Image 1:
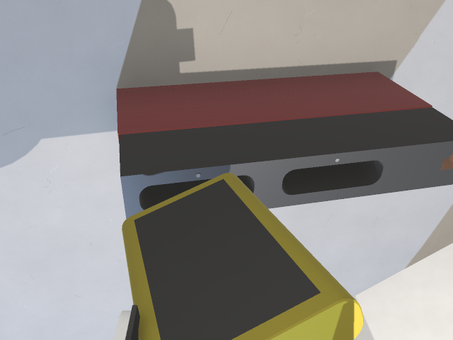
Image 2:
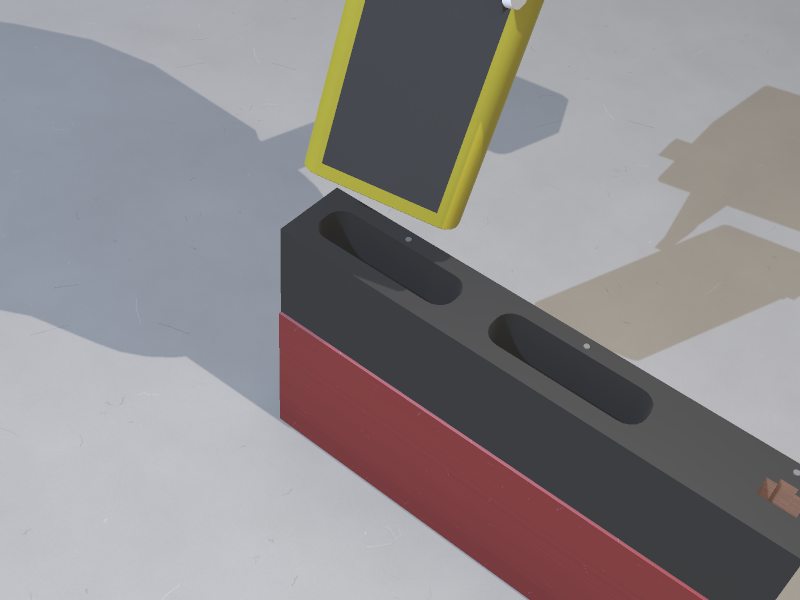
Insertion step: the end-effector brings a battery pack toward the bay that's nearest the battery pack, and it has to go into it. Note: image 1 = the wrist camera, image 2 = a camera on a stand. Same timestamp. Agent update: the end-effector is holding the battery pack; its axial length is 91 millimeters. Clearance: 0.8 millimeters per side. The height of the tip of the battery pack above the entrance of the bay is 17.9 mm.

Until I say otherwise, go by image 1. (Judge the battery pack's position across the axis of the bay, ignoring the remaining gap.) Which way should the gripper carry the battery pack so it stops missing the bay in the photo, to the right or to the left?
It should carry it to the right.
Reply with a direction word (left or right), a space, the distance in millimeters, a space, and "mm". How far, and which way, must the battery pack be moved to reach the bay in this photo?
right 8.2 mm
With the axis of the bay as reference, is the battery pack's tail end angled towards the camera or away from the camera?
towards
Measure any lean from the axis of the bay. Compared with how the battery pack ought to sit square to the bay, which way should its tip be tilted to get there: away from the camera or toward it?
Toward it
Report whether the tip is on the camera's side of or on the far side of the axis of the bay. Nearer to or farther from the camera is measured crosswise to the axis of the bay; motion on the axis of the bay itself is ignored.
camera's side
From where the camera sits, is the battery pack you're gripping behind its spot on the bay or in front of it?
In front
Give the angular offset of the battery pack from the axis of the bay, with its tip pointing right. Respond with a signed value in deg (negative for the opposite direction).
-6
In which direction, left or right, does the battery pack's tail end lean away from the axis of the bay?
right
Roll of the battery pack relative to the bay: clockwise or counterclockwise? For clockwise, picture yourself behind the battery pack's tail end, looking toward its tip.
counterclockwise
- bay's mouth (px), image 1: (198, 193)
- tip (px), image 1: (183, 208)
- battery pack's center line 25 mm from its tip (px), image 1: (196, 235)
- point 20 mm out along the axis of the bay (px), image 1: (206, 220)
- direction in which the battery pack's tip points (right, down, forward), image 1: [-0.29, -0.32, 0.90]
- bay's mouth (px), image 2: (388, 256)
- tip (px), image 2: (382, 191)
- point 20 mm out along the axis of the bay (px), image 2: (393, 210)
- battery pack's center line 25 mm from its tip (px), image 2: (403, 124)
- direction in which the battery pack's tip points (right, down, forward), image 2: [-0.27, 0.75, 0.61]
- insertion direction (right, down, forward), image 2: [-0.08, 0.68, 0.73]
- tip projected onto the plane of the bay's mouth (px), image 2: (378, 232)
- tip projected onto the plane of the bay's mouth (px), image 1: (177, 184)
